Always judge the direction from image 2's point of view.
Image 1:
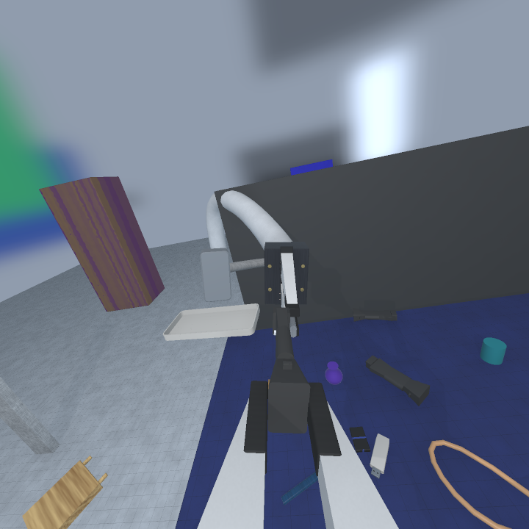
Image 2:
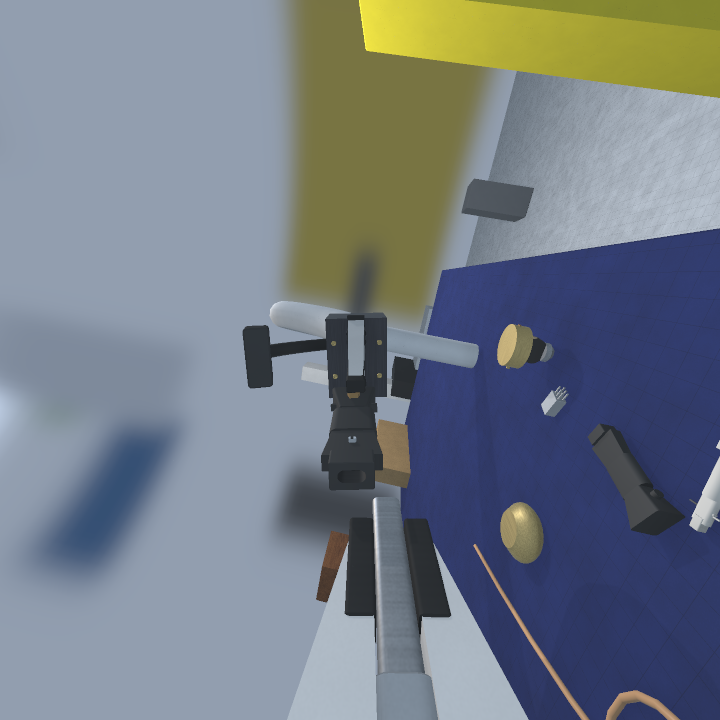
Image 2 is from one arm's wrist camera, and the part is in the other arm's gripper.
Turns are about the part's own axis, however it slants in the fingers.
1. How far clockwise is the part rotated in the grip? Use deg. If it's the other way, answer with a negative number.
0
